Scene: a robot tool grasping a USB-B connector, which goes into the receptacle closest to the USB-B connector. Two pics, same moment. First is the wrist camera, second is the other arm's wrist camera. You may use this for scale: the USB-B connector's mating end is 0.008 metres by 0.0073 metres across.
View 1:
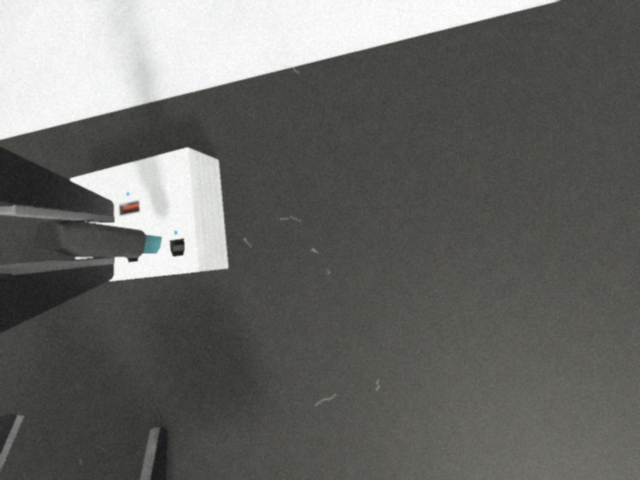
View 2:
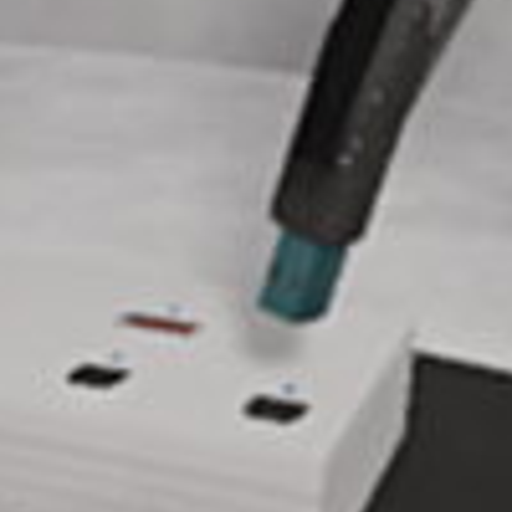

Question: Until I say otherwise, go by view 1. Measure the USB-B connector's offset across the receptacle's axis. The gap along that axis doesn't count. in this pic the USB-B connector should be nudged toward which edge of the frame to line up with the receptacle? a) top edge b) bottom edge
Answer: b
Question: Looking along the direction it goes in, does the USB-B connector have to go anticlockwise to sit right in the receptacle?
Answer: Yes
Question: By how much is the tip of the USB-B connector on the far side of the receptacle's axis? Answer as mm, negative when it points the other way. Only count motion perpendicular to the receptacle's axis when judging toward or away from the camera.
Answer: 0
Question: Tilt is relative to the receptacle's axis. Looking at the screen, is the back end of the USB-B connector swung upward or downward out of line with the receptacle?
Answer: upward
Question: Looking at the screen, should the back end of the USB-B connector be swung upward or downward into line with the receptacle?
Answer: downward
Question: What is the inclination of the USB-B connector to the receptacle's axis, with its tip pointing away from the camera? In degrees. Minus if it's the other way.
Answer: 13
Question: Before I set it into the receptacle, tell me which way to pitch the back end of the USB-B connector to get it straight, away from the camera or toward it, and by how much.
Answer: Away from the camera by 13°
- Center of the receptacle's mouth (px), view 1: (177, 247)
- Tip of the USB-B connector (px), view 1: (152, 244)
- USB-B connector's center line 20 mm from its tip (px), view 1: (115, 241)
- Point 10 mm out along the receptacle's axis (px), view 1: (159, 247)
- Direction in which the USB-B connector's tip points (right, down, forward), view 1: [0.11, 0.06, 0.99]
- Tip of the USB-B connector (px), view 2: (287, 310)
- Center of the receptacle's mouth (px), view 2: (274, 409)
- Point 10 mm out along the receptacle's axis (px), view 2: (279, 341)
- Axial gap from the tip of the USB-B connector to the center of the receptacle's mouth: 14 mm
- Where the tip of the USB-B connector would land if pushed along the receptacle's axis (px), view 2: (281, 406)
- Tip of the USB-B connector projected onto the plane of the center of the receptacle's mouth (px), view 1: (178, 244)
